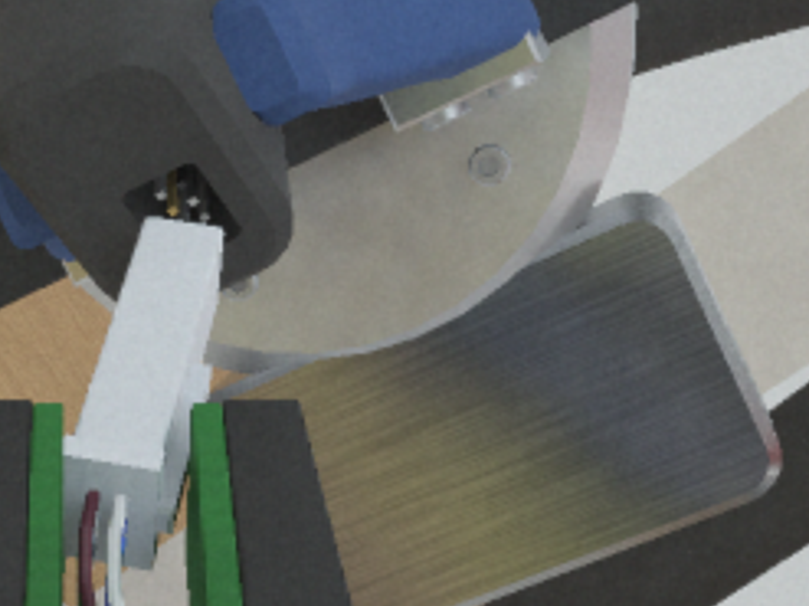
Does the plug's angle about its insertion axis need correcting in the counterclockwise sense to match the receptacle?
Yes.
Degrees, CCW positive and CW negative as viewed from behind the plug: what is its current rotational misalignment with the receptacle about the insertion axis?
-33°
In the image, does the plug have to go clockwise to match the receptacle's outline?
No.
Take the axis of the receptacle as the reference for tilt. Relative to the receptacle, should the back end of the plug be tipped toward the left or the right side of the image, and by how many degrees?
Toward the right side, 12 degrees
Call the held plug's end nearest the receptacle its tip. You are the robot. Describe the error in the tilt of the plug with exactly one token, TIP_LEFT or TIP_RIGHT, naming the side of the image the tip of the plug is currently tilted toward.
TIP_RIGHT
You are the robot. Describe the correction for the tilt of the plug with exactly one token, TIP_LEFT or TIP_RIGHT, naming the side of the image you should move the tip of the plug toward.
TIP_LEFT
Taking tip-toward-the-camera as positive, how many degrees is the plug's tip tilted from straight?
-3 degrees
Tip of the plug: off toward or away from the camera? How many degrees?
Away, 3°
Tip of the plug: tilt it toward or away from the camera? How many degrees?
Toward, 3°
